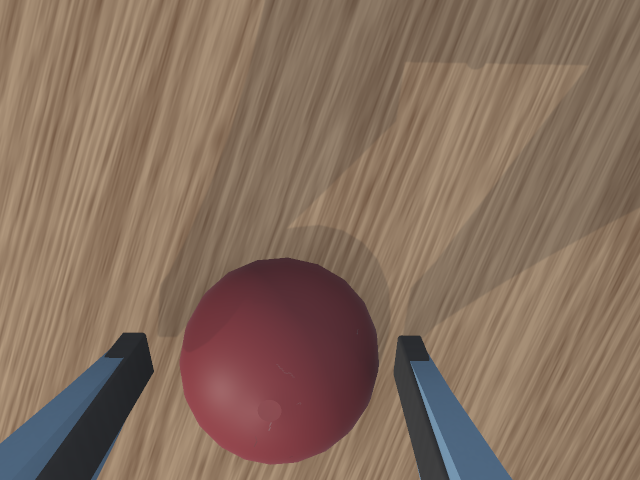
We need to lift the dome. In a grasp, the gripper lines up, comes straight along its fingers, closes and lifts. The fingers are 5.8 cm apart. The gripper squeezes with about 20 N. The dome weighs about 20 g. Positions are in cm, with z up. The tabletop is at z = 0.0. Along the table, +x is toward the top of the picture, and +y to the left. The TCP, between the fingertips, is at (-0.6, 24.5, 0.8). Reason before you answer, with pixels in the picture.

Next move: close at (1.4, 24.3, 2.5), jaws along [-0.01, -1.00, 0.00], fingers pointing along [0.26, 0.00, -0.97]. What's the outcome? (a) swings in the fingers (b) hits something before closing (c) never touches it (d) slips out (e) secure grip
Open fingertips: (114, 289) and (431, 293)
Their height above the table: 2.5 cm
Way in: clear.
Between the pads: nothing. They close 0.7 cm to the side of it.
Answer: c
